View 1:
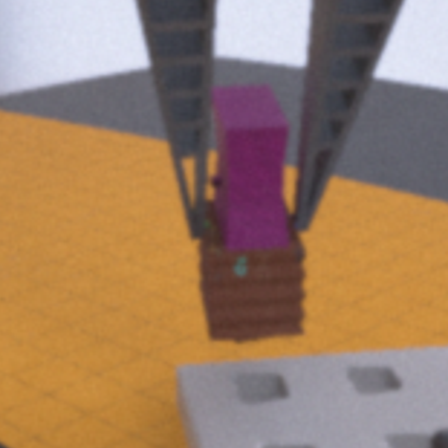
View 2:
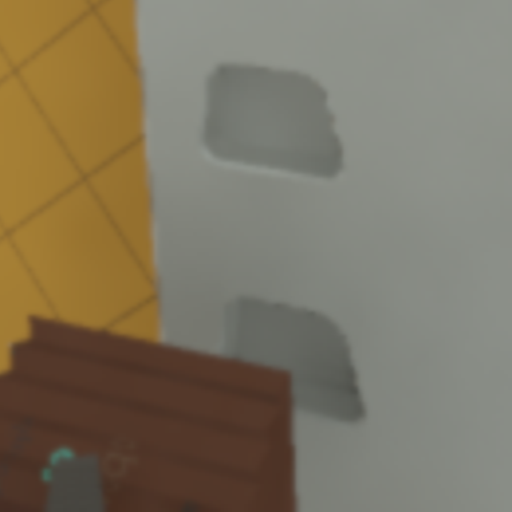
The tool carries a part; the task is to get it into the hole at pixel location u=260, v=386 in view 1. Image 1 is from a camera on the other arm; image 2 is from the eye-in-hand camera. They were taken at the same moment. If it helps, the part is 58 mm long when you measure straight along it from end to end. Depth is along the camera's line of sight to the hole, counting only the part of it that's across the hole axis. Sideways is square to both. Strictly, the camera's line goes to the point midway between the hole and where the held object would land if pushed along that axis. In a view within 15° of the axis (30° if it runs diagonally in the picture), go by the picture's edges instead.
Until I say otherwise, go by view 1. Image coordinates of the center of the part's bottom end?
[250, 327]

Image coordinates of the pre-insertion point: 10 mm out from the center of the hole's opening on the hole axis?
[260, 349]

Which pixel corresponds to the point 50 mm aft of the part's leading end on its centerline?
[248, 138]

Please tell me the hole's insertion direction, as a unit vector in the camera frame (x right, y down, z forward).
[0.01, 0.88, 0.47]

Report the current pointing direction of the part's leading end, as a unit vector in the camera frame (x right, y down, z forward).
[0.02, 0.82, 0.58]

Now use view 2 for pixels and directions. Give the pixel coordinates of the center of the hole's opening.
[286, 358]

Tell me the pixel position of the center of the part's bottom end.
[172, 407]

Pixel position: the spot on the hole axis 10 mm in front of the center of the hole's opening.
[259, 413]

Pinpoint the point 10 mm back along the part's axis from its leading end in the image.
[146, 472]

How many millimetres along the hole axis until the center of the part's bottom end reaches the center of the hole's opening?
11.7 mm

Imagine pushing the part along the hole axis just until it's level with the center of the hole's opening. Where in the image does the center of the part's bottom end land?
[208, 345]

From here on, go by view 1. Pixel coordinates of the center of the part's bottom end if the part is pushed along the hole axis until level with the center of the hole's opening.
[250, 370]

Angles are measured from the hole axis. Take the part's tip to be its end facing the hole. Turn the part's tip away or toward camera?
toward

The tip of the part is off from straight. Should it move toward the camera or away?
toward

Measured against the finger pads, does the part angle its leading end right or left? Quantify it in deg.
0°

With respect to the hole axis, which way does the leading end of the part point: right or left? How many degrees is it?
0°

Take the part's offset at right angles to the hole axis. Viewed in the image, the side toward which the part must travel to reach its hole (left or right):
Right

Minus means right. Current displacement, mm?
2.6 mm

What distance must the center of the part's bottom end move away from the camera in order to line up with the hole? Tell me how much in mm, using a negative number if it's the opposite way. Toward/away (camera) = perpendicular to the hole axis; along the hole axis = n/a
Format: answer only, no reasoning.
-9.9

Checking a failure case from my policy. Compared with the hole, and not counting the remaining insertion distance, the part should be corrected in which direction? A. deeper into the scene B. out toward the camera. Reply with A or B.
B
